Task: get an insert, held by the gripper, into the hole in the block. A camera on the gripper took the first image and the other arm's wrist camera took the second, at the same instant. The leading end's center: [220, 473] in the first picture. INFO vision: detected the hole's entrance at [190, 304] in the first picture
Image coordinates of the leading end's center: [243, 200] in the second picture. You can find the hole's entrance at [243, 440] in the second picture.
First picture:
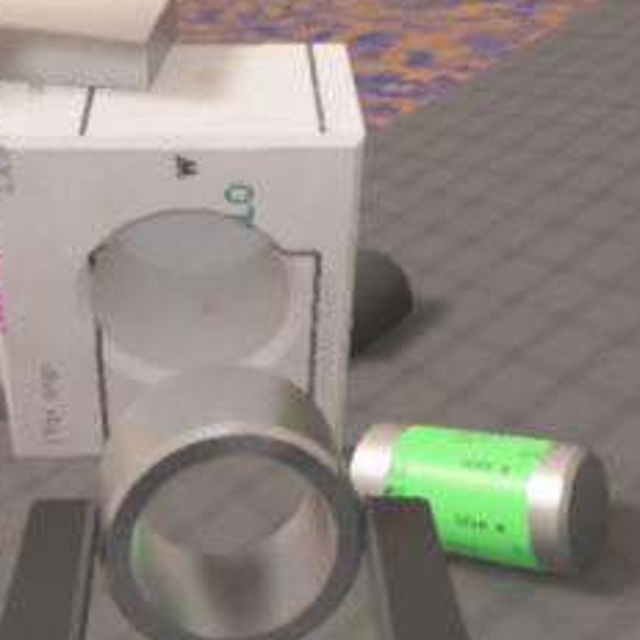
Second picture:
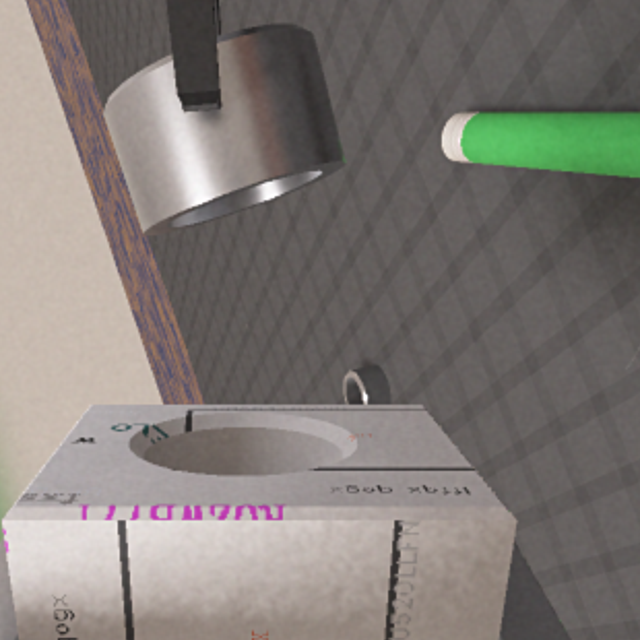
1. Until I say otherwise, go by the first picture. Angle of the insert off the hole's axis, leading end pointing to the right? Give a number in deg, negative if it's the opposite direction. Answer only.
-5
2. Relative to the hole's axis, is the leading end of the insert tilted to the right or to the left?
left
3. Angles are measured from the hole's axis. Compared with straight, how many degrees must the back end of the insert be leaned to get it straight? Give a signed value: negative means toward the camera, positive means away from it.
+18°
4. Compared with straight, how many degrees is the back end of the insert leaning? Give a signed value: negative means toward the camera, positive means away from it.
-18°
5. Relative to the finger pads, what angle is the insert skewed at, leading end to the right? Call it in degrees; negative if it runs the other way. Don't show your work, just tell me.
-6
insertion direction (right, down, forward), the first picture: [0.00, -0.53, 0.85]
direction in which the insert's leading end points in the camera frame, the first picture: [-0.10, -0.25, 0.96]
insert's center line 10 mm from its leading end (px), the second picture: [220, 121]
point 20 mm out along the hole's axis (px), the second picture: [242, 298]
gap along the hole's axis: 32.3 mm
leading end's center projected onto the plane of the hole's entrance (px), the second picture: [244, 432]
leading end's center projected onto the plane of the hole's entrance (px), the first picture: [220, 305]
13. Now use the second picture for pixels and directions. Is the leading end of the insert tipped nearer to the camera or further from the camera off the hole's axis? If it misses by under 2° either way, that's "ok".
nearer
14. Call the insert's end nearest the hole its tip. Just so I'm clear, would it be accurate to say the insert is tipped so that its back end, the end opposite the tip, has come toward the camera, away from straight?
No
